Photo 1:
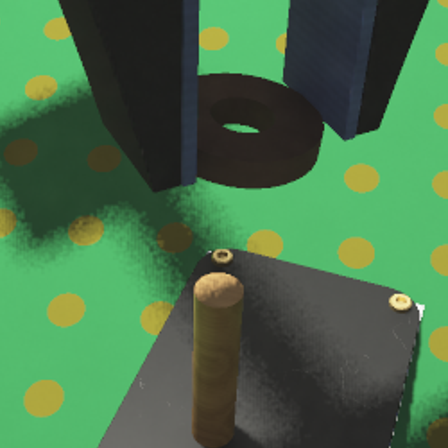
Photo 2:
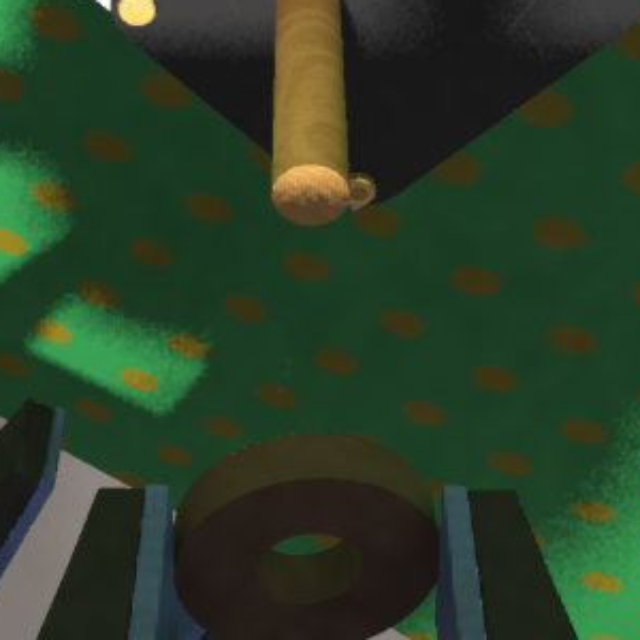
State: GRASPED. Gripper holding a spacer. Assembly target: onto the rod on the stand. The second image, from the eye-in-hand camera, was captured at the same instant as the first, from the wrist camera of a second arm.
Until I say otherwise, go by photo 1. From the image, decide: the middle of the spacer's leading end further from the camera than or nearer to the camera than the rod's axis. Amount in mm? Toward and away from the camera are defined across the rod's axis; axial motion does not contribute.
Nearer, 5.5 mm
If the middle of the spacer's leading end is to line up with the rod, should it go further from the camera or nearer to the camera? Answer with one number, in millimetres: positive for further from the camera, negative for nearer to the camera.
5.5
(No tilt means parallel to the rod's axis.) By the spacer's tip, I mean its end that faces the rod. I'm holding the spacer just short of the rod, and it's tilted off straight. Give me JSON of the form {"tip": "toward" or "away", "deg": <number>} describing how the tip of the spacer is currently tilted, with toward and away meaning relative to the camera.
{"tip": "toward", "deg": 2}
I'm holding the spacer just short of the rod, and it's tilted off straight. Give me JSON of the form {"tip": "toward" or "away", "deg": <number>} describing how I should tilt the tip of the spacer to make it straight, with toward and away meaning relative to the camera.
{"tip": "away", "deg": 2}
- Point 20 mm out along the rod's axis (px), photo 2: [312, 336]
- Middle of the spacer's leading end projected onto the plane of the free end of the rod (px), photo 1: [229, 312]
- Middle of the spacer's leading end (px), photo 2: [304, 520]
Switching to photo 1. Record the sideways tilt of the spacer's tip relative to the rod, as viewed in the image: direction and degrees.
Left, 5°
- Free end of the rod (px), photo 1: [219, 289]
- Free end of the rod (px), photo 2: [310, 195]
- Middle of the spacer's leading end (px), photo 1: [238, 141]
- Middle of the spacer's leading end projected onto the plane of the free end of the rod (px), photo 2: [302, 234]
